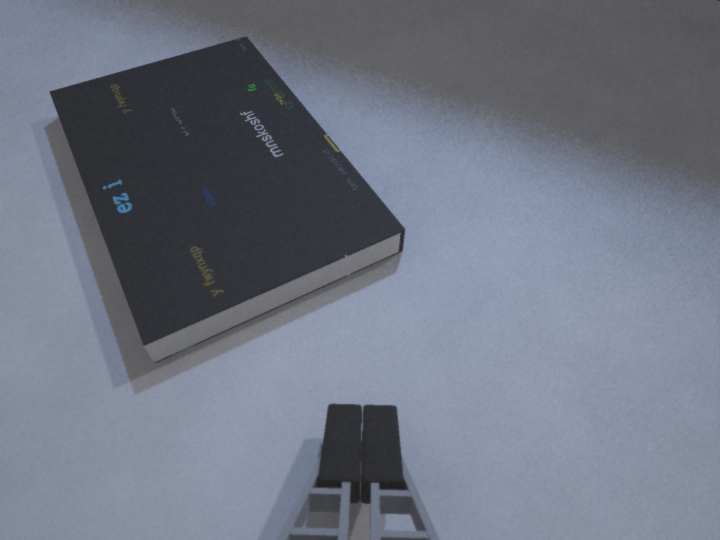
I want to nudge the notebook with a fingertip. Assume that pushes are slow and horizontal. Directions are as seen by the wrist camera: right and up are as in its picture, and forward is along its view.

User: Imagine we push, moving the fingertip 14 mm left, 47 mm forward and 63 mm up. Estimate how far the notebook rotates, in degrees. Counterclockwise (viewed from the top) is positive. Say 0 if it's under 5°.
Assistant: 9

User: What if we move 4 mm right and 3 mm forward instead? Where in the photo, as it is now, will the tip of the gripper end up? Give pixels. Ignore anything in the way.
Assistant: (375, 411)
